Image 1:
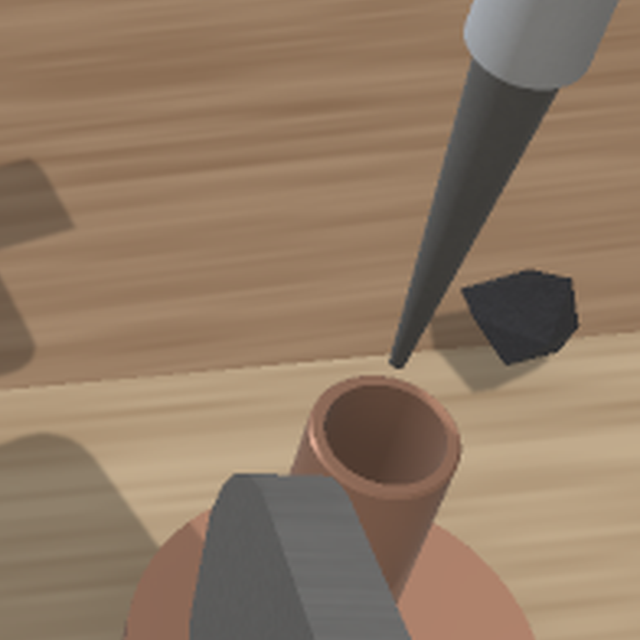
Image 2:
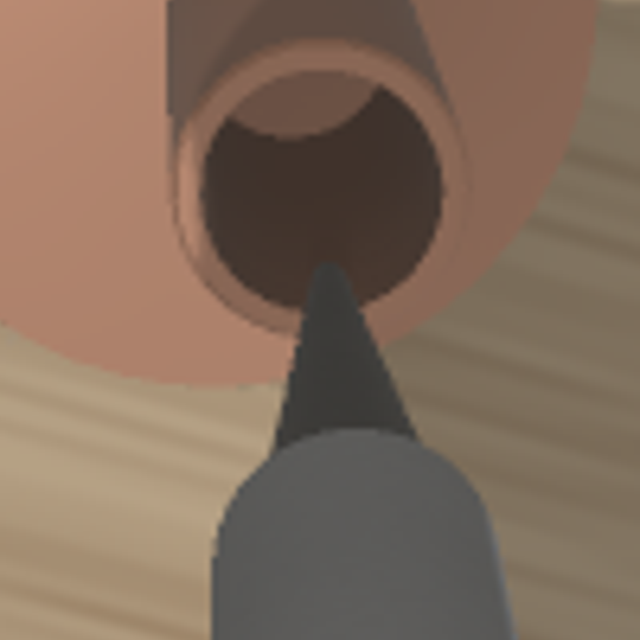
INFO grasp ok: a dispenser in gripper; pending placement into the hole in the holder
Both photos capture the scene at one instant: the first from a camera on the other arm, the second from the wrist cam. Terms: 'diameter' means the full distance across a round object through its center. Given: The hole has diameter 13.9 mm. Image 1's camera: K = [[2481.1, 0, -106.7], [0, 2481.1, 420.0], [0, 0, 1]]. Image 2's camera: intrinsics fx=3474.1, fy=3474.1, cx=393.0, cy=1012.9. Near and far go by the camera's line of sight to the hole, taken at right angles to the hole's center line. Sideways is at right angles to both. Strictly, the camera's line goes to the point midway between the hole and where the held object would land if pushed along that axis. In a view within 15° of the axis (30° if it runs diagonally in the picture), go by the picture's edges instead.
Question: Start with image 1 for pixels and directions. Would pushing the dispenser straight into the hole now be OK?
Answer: Yes. It's lined up and straight, so guide it straight in.

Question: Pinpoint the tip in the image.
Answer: (397, 362)

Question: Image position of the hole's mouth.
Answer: (385, 434)

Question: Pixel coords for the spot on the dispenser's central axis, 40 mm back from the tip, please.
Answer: (503, 102)

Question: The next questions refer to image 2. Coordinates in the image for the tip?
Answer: (328, 278)

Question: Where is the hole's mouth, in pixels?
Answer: (321, 193)

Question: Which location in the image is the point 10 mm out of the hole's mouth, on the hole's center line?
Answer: (330, 236)

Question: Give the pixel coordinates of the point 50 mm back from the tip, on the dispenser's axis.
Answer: (357, 584)

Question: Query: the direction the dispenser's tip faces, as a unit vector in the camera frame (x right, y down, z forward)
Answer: [-0.04, -0.44, 0.90]

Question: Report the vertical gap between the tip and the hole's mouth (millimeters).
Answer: 10.3 mm

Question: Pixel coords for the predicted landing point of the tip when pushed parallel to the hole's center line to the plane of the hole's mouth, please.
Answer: (320, 232)

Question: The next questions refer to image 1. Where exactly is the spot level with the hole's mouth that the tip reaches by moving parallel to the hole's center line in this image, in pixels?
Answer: (375, 419)
